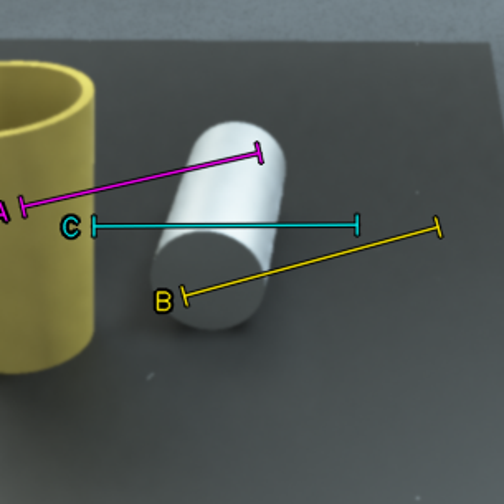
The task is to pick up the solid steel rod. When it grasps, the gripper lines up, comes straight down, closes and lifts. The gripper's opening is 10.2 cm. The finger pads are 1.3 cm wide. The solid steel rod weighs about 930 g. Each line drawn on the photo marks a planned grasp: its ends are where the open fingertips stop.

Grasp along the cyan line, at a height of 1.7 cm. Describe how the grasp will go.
It's held firmly, and lifts cleanly.
